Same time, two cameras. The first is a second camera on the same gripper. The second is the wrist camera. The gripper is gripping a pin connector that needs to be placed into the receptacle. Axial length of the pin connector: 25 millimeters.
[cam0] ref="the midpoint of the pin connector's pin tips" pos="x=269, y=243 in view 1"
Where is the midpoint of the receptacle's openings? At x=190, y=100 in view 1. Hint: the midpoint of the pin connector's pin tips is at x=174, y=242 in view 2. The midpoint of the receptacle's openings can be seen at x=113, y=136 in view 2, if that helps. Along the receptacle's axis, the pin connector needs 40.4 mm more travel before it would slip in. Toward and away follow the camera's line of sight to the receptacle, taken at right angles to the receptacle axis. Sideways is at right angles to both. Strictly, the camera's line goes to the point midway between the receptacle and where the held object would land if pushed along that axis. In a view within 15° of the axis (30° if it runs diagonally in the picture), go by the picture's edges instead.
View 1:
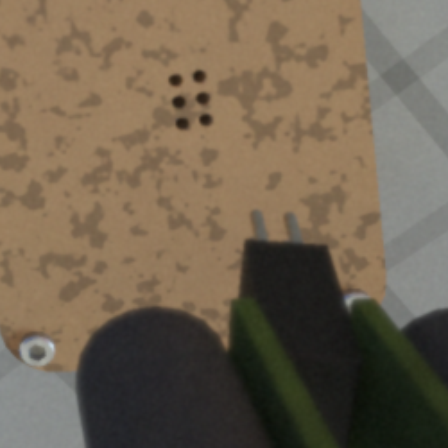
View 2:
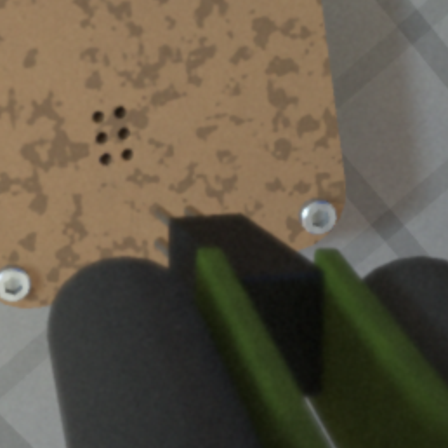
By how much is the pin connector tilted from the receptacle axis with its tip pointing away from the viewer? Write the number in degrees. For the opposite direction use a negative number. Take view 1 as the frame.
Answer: -2.5

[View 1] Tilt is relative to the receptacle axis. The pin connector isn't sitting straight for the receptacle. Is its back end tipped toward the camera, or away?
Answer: Away

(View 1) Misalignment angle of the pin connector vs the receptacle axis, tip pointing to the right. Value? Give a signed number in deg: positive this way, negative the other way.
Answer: 6.6

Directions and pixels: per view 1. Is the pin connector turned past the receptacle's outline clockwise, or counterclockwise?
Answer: clockwise

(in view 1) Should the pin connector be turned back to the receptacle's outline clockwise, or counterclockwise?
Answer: counterclockwise

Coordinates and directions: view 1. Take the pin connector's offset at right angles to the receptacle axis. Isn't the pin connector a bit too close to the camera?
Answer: No
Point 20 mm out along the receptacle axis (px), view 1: x=213, y=157
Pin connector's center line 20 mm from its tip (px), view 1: x=297, y=369
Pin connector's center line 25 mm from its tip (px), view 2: x=283, y=337
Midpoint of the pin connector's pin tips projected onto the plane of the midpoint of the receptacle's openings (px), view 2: x=96, y=130
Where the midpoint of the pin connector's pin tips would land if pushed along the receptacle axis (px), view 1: x=208, y=107
